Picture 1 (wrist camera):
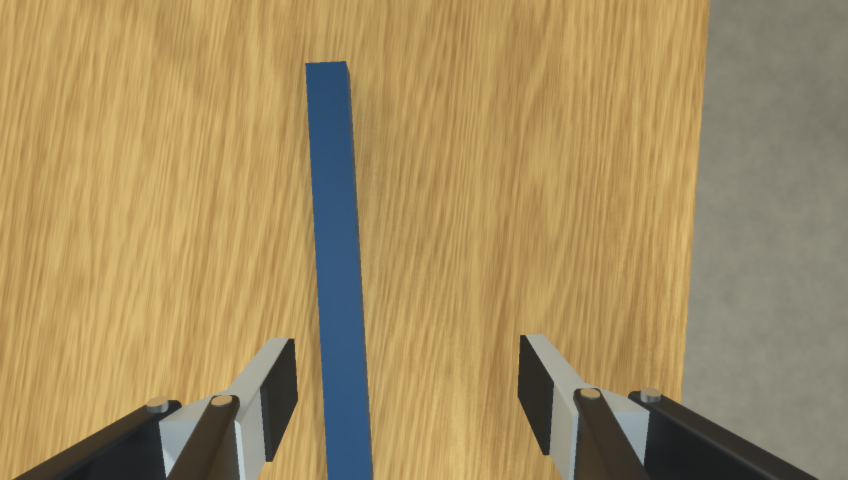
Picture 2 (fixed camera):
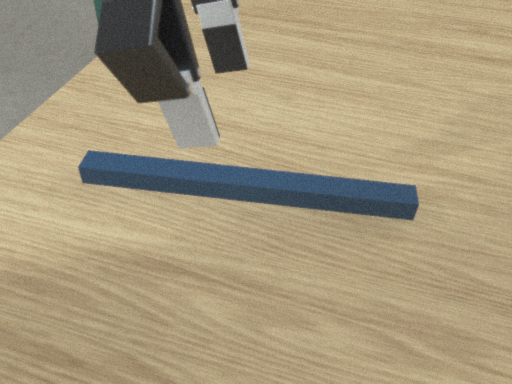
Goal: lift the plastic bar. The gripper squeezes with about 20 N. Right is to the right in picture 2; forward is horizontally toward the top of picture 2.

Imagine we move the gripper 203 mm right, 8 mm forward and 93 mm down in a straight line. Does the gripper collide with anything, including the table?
No
